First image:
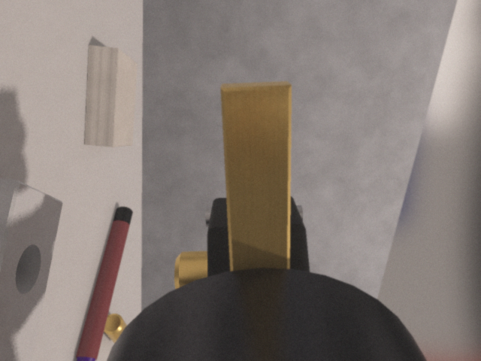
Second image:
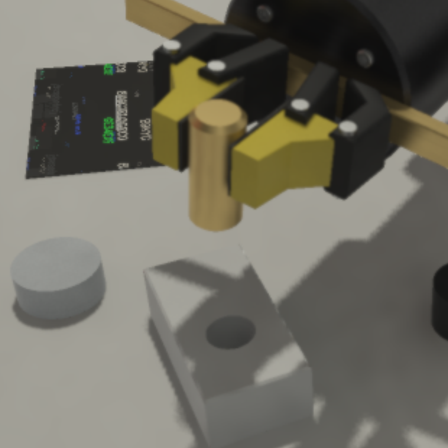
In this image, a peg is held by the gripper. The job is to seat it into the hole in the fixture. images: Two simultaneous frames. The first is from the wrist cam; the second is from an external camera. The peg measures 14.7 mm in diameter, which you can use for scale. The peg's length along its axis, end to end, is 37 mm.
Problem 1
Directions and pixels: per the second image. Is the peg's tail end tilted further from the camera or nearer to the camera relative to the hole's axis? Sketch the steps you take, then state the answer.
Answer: Tip at (215, 217)
30 mm back along its center line: (217, 133)
If it were straight, that would be at (205, 127)
The difference has a component of 5.6 px nearer to the camera
At about 2.06 px/mm, that's 5.6 / 2.06 = 2.7 mm
Its tail end leans asin(2.7 / 30) = 5° that way, so its tip points further from the camera
Answer: Nearer
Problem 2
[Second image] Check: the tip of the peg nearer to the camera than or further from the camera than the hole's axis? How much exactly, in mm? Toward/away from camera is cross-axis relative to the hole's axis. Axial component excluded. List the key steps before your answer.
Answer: The second image: tip at (215, 217), hole at (230, 332)
The first image: tip at (177, 275), hole at (29, 268)
Let g be the gap along the axis, d the offset away from the second image's camera, and s the offset to the right in the second image
s ≈ -0.7 mm
In the second image it looks 32.3 mm out along the axis: 0.73 g + 0.68 d = 32.3
In the first image it looks -1.6 mm across the axis (down is positive): 0.97 d - 0.22 s = -1.6
Solving: g = 45.9 mm, d = -1.8 mm
Answer: 1.8 mm nearer
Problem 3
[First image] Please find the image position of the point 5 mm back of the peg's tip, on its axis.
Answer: (193, 274)
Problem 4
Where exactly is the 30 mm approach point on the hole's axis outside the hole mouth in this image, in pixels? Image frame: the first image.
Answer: (125, 276)
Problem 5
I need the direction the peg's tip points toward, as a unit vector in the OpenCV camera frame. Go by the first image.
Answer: [-1.00, 0.04, 0.00]
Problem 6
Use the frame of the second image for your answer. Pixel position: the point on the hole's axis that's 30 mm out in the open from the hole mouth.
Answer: (222, 257)
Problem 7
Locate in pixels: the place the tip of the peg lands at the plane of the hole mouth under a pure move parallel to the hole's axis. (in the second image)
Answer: (229, 336)
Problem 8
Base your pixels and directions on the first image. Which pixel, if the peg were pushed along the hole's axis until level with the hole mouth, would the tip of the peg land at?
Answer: (31, 263)
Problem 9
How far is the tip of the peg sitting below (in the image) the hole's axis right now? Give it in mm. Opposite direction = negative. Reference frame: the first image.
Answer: -1.6
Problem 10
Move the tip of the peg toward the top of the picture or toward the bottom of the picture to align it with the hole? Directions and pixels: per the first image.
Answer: Down
